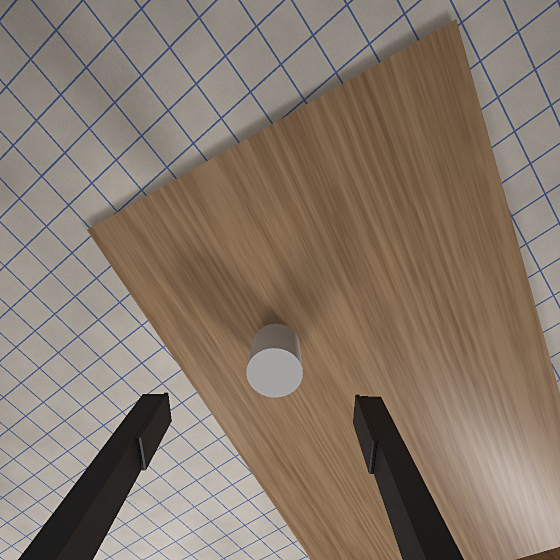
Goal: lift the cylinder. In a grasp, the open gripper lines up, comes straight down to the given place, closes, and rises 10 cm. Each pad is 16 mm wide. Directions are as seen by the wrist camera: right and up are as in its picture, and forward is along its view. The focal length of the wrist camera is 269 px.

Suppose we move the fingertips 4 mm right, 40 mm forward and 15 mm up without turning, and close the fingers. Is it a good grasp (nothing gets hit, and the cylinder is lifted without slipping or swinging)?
Yes
